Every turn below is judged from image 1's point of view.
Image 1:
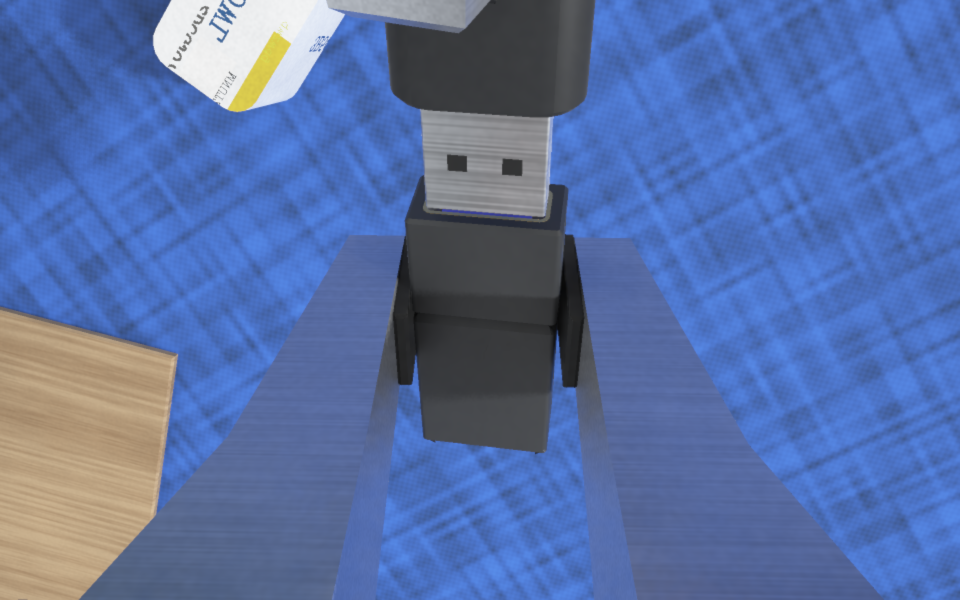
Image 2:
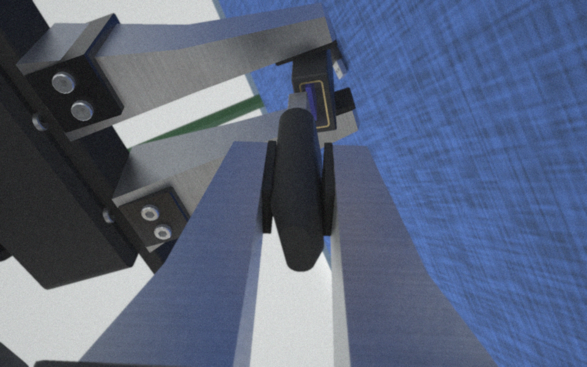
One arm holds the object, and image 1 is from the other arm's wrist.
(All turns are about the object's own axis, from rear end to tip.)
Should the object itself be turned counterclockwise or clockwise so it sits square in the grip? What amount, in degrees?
Clockwise, 12°

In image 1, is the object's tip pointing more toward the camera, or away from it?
Away

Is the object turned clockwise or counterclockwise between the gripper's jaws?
Counterclockwise

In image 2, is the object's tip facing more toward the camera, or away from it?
Away
